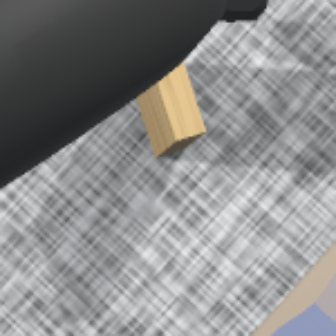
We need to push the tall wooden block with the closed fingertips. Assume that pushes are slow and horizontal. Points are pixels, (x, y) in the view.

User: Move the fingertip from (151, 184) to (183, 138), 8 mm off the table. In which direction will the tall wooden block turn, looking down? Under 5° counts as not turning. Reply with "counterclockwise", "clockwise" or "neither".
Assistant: counterclockwise
